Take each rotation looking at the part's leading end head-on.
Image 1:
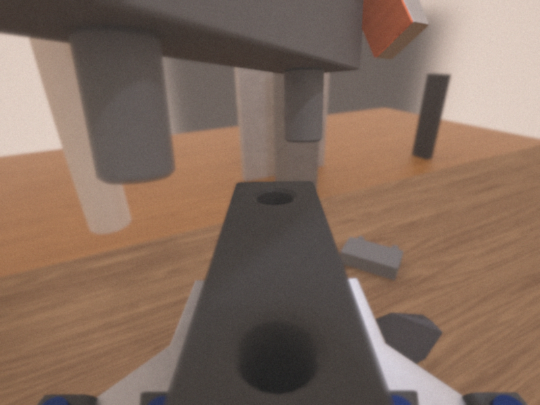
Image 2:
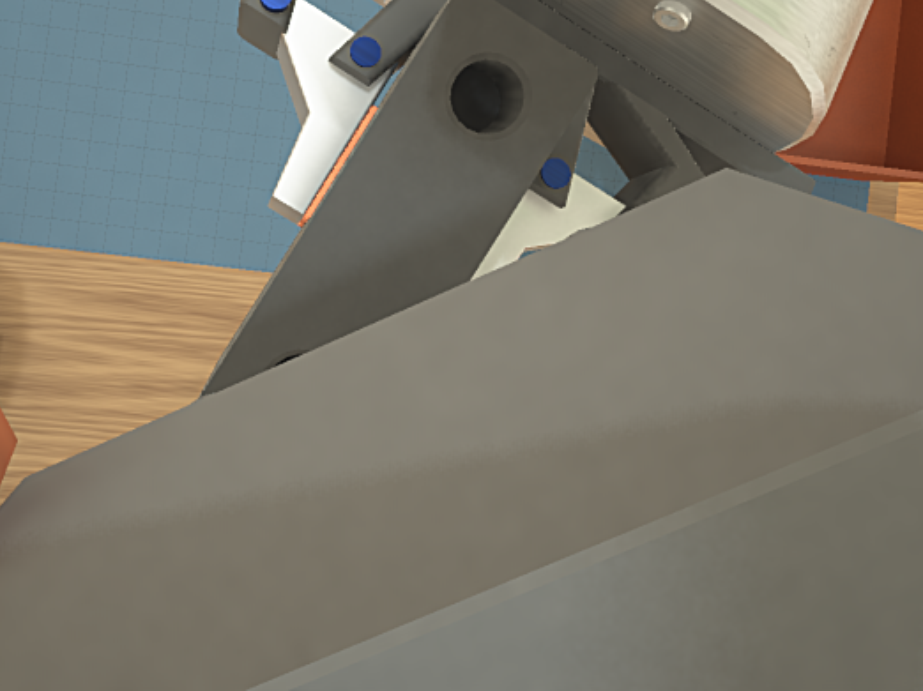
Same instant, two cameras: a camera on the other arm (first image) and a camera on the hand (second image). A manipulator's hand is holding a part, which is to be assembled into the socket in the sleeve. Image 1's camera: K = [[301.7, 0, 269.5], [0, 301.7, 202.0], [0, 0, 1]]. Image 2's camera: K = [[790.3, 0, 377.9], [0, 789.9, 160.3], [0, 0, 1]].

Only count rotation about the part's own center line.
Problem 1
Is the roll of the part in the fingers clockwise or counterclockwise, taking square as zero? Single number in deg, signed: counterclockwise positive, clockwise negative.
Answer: -25
